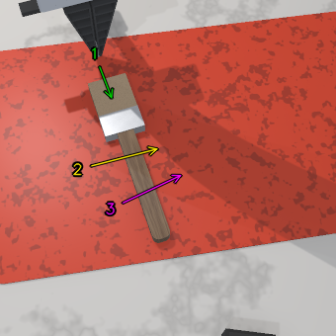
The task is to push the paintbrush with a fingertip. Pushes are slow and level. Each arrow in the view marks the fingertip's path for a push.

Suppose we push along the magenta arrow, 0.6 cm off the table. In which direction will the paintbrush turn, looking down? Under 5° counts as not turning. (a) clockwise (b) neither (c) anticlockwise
c
